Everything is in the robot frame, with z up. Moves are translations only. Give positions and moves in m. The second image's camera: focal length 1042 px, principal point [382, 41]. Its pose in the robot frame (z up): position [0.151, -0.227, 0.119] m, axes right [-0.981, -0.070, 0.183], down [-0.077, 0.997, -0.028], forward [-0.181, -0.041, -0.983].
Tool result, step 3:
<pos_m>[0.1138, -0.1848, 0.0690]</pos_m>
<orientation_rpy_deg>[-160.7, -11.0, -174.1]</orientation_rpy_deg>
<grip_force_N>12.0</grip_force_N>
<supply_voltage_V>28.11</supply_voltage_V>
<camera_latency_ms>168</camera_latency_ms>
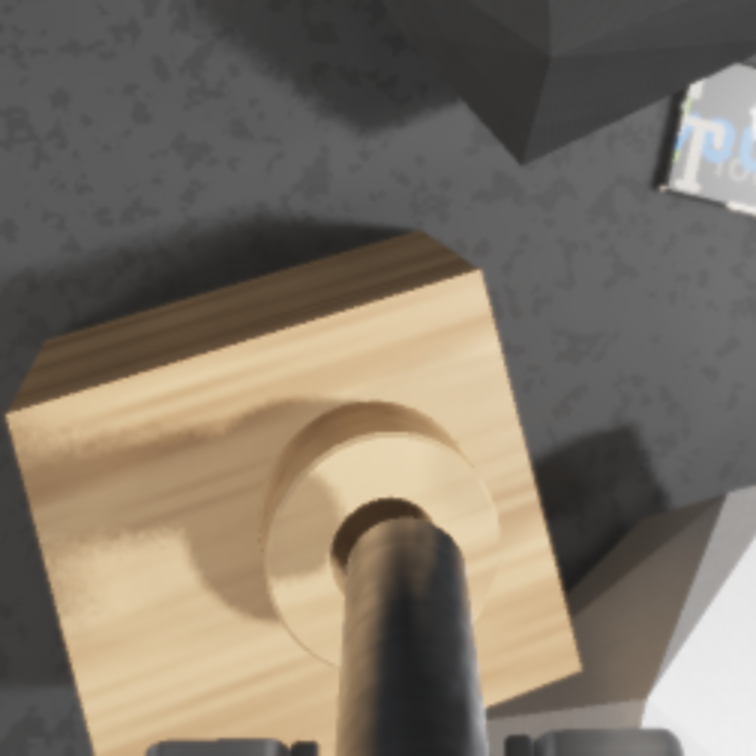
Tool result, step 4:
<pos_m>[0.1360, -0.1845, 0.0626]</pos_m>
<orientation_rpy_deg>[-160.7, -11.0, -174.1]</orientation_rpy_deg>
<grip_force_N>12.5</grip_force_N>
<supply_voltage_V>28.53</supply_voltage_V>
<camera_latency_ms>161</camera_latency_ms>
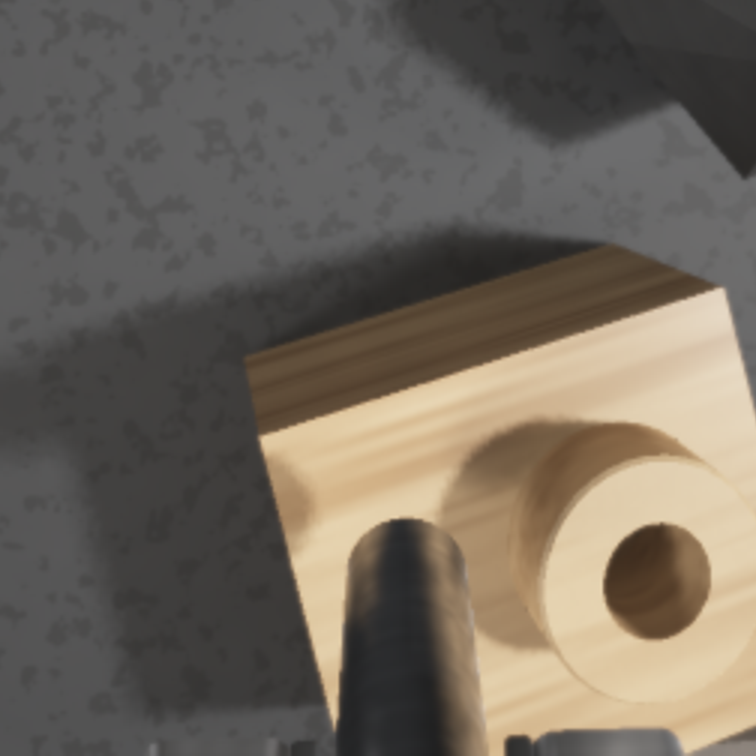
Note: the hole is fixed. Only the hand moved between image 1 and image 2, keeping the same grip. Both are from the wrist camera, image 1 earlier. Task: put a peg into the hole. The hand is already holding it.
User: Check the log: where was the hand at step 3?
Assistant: [0.1138, -0.1848, 0.0690]
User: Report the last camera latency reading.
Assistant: 161 ms
